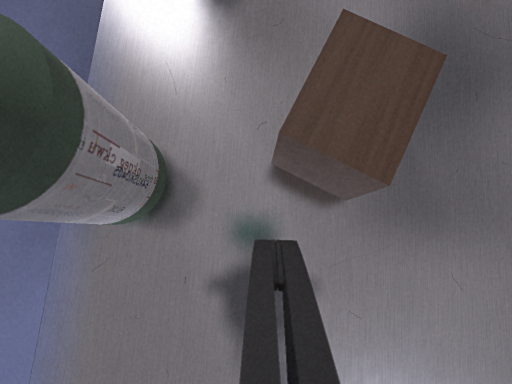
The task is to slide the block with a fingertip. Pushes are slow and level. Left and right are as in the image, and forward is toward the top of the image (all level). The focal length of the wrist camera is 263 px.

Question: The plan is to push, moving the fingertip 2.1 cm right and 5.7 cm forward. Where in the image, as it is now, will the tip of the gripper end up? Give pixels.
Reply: (316, 125)

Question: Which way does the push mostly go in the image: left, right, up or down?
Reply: up

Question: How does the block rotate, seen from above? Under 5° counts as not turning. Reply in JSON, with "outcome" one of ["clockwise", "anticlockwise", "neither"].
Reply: {"outcome": "clockwise"}

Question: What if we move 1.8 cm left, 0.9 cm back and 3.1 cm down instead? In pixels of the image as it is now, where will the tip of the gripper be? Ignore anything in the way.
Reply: (239, 257)

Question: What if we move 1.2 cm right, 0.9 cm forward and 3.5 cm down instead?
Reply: (290, 224)
